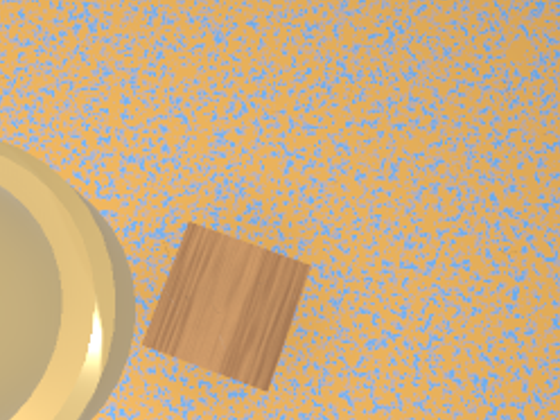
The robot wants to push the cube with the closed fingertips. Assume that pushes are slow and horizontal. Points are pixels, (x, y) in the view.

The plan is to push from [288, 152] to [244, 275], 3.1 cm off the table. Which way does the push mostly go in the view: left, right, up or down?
down

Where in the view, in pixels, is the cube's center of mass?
[228, 307]

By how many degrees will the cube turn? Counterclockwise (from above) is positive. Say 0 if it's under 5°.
0
